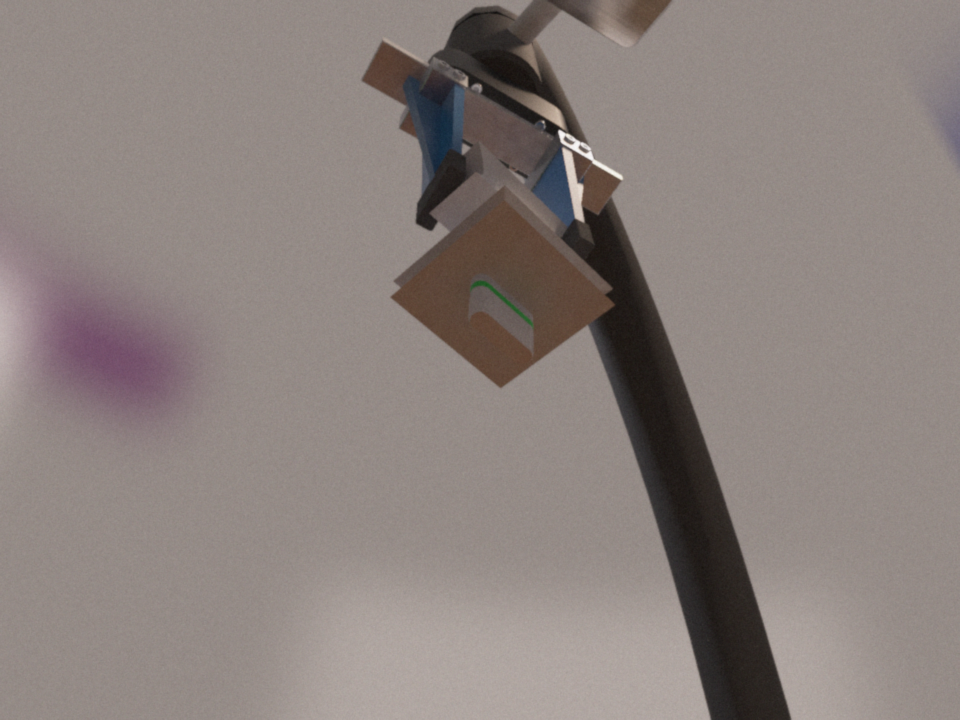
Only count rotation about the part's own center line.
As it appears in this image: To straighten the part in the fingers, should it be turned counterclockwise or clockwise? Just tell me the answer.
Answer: counterclockwise

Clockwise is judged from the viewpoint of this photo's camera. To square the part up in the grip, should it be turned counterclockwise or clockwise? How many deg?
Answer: 15° counterclockwise

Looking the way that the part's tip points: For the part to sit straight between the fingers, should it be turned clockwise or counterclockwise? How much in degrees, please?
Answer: 15° clockwise
